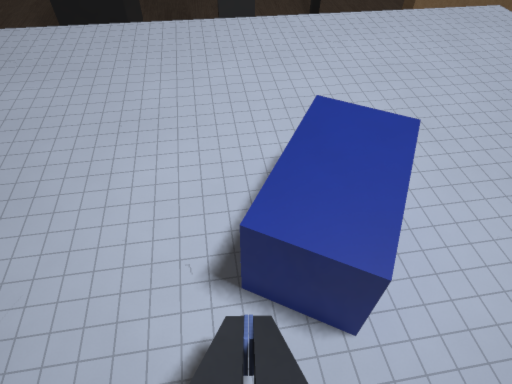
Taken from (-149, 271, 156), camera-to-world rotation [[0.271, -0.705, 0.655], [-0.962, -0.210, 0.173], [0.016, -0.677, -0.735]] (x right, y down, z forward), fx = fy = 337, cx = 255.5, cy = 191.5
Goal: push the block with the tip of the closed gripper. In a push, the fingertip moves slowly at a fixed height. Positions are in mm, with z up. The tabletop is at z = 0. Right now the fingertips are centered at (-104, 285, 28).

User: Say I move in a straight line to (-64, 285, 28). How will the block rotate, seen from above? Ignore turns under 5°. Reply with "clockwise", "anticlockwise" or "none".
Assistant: clockwise
